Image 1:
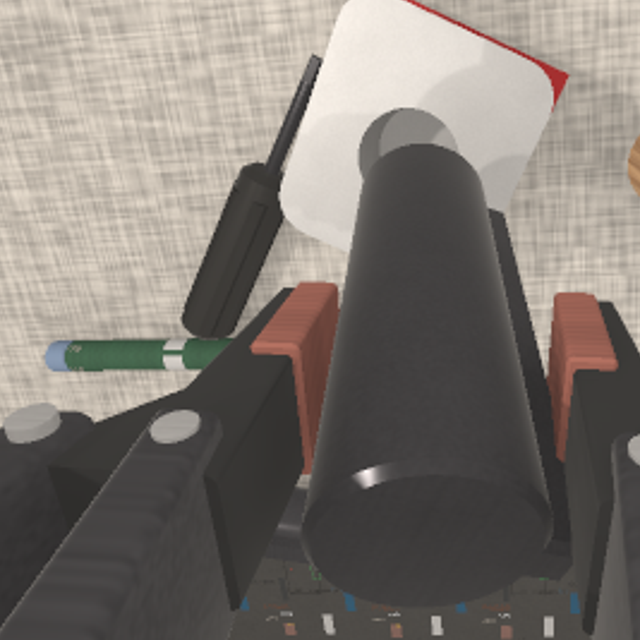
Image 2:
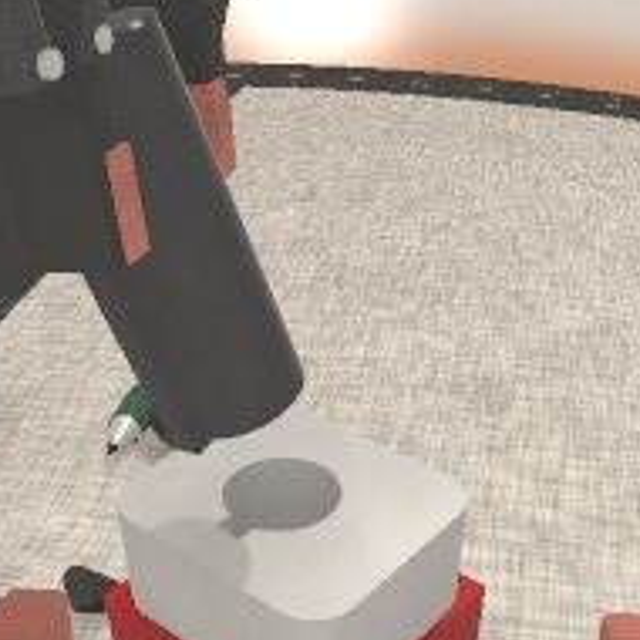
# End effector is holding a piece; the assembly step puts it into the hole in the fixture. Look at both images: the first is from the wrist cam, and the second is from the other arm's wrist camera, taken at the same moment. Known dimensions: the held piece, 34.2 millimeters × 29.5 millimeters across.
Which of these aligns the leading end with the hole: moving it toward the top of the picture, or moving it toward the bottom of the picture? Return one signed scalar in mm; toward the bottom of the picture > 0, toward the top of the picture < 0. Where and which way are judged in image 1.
-5

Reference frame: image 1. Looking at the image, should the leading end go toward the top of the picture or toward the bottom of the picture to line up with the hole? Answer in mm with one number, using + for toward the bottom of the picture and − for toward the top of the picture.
-5

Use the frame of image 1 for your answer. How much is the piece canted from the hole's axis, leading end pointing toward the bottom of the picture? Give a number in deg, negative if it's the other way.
-16

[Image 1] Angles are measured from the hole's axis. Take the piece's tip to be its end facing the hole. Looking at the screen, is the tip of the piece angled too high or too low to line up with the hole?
Too high

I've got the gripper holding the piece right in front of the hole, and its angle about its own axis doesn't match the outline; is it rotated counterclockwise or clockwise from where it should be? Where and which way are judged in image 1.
It's rotated 2° counterclockwise from where it should be.

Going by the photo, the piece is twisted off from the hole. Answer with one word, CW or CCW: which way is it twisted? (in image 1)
CCW

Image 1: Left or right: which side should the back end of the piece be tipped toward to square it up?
Left

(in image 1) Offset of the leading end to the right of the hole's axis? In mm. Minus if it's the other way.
+9

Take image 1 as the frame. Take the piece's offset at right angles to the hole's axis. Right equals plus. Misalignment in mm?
9 mm

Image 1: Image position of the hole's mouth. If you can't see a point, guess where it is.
[408, 161]

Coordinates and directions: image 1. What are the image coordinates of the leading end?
[422, 199]

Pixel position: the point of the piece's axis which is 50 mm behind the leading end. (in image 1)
[425, 335]

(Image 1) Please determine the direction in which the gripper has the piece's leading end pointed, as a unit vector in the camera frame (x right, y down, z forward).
[-0.07, -0.56, 0.82]

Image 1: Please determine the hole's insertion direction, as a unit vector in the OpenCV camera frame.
[0.08, -0.31, 0.95]

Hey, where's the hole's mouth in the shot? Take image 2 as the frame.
[281, 492]

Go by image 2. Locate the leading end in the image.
[244, 398]

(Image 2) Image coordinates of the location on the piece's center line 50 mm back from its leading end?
[155, 206]

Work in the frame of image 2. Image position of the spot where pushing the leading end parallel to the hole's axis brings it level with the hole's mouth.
[251, 510]

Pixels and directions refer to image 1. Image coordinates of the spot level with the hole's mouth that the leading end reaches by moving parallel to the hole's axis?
[438, 178]
